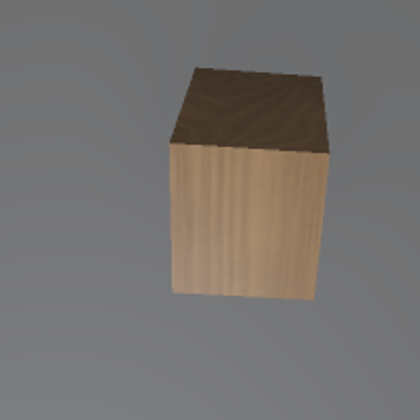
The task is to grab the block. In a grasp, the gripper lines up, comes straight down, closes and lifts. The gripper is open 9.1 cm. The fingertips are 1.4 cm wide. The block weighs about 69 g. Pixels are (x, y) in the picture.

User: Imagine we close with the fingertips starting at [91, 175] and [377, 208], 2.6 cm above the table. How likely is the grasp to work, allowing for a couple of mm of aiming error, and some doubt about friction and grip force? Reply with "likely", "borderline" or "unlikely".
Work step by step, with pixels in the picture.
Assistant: Way in: clear.
The fingers overlap it by 3.2 cm from their tips.
Width at the pads: 4.0 cm
Once gripped, the pads press on it head-on.
Weight: about 69 g
Center of mass: [251, 177], 0.7 cm horizontally from the middle of where it's gripped
The pads can hold that.
Answer: likely
